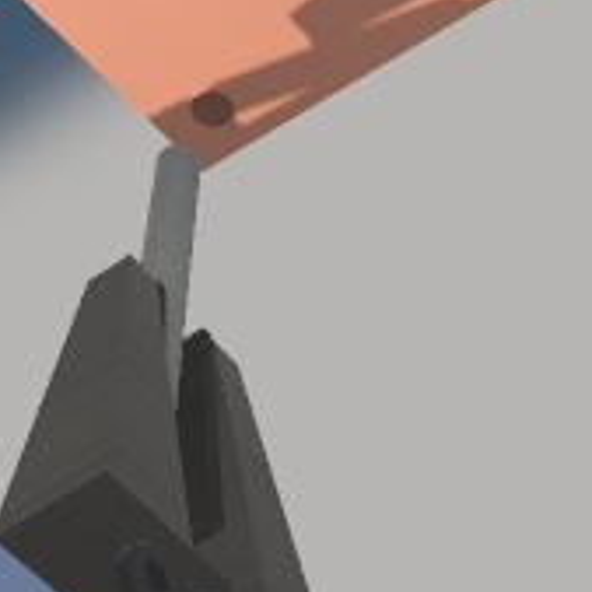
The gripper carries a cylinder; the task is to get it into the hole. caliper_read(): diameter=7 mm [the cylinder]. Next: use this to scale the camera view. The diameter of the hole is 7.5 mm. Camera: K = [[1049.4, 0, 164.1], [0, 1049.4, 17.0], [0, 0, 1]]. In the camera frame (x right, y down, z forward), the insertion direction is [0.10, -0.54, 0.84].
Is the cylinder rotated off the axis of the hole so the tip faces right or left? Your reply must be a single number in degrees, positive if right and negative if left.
0

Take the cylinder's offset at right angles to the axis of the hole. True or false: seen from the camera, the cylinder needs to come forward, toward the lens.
True

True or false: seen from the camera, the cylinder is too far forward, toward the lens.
False
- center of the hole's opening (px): [212, 109]
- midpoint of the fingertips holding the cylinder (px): [164, 319]
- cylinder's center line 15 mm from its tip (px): [170, 229]
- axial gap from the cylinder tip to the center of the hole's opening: 1.2 cm
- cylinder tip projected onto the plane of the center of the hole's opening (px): [185, 113]
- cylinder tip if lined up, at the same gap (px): [207, 158]
